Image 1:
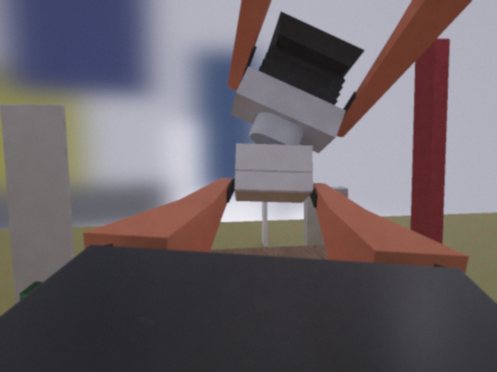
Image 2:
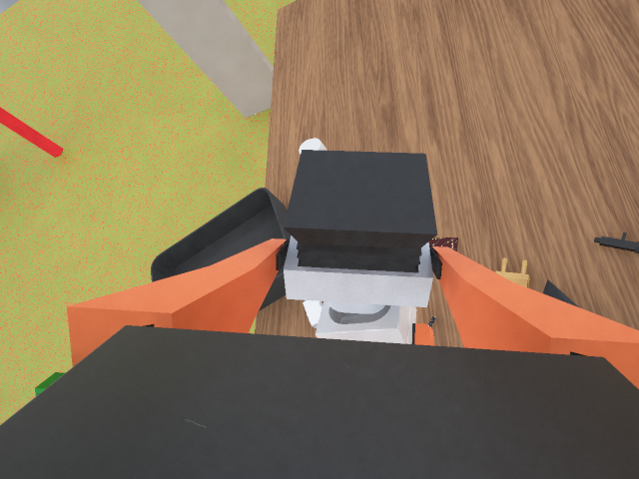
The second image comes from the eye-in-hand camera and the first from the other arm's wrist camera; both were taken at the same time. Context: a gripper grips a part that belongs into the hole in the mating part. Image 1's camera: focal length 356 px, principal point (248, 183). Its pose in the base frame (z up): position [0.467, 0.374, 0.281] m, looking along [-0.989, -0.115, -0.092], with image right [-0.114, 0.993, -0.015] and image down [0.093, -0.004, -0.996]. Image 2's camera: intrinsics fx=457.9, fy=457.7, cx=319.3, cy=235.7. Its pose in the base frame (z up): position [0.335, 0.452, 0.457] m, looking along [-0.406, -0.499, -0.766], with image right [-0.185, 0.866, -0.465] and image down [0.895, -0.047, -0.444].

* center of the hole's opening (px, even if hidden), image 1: (271, 153)
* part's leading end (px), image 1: (271, 144)
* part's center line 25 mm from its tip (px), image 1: (288, 106)
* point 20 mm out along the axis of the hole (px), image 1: (272, 118)
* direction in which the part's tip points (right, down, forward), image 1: [-0.38, 0.88, -0.27]
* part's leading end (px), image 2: (356, 298)
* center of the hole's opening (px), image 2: (359, 305)
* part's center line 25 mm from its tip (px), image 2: (358, 257)
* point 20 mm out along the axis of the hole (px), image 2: (343, 275)
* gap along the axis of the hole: 4.7 mm
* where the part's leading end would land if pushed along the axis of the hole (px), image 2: (359, 305)
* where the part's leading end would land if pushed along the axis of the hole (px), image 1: (271, 153)

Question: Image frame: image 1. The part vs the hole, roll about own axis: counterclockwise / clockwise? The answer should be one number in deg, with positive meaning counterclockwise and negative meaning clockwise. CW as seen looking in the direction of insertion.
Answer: 7

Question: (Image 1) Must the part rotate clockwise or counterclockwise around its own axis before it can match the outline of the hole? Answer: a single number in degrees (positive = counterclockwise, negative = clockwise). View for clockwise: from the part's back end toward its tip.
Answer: -7

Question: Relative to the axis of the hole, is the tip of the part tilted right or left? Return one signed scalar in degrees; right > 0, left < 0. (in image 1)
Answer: -21

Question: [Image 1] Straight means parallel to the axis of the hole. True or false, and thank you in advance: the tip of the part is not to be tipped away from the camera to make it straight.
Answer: False

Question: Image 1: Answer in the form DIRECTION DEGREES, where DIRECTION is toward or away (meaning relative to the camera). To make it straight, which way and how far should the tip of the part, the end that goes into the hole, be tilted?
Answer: away 5
